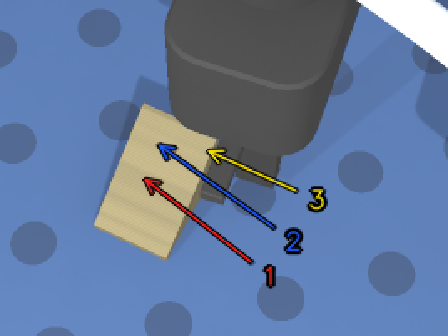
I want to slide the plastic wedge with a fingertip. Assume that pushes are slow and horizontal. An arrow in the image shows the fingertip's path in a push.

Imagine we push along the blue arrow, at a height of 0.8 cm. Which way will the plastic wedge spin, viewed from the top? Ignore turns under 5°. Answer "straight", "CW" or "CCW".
CCW
